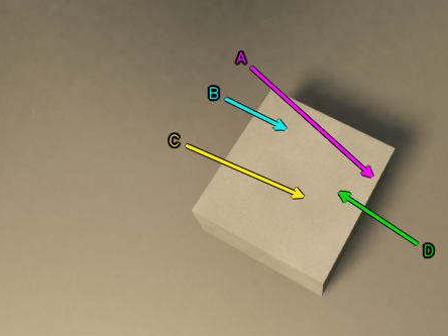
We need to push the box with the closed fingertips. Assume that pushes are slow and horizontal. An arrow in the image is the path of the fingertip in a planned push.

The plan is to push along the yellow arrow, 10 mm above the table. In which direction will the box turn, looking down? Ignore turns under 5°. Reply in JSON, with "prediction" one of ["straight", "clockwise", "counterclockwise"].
{"prediction": "straight"}
